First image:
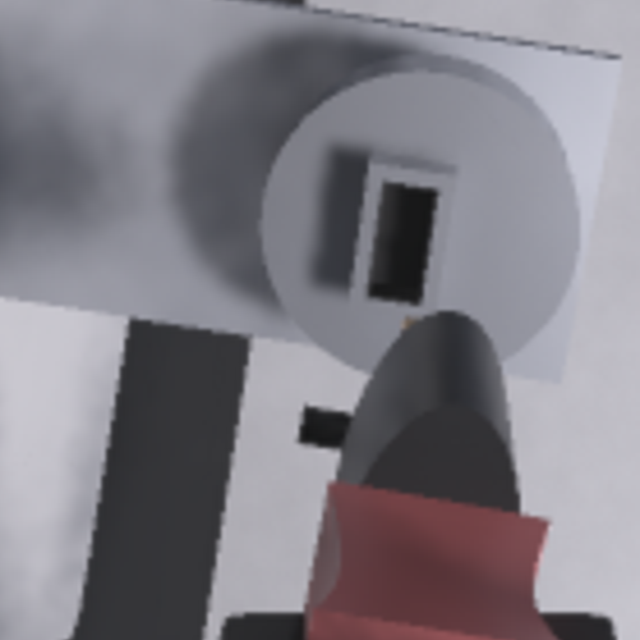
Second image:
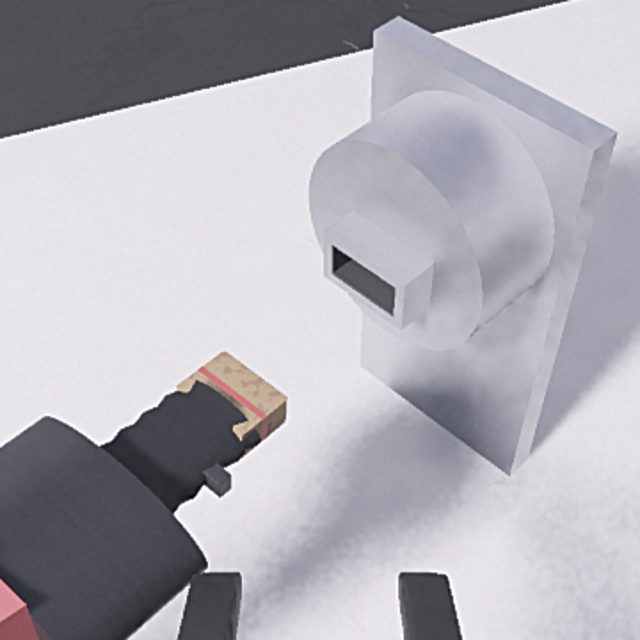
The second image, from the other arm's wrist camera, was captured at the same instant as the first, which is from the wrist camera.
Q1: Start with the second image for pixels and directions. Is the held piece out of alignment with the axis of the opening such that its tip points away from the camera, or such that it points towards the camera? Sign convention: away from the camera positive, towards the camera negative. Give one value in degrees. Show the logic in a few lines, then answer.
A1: If it were straight, the held piece would be seen about 66° from end-on
It's seen about 62° from end-on
Its tail end leans 66 - 62 = 4° towards the camera, so its tip points away from the camera
Answer: +4

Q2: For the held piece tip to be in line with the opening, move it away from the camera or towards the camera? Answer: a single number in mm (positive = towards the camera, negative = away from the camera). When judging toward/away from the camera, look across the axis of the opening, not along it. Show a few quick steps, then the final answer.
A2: The second image: tip at [256, 384], opening at [362, 280]
The first image: tip at [418, 376], opening at [401, 244]
Let g be the gap along the axis, d the offset away from the second image's camera, and s the offset downward in the second image
s ≈ 3.5 mm
In the second image it looks 23.2 mm out along the axis: 0.85 g + 0.53 d - 0.01 s = 23.2
In the first image it looks 4.8 mm across the axis (right is positive): -0.86 d - 0.51 s = 4.8
Solving: g = 32.1 mm, d = -7.7 mm
Answer: -7.7

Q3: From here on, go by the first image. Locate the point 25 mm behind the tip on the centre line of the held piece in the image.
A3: [418, 469]

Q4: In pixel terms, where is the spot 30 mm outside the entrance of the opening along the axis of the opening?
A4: [389, 305]

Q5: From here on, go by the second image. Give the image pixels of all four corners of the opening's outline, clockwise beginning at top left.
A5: [332, 246], [394, 288], [392, 315], [332, 273]

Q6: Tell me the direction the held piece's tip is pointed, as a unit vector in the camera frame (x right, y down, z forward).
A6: [0.66, -0.58, 0.48]

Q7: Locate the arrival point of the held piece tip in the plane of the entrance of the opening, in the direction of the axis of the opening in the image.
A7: [392, 282]

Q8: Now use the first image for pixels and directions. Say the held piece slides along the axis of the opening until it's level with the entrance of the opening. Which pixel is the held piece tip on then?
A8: [427, 302]
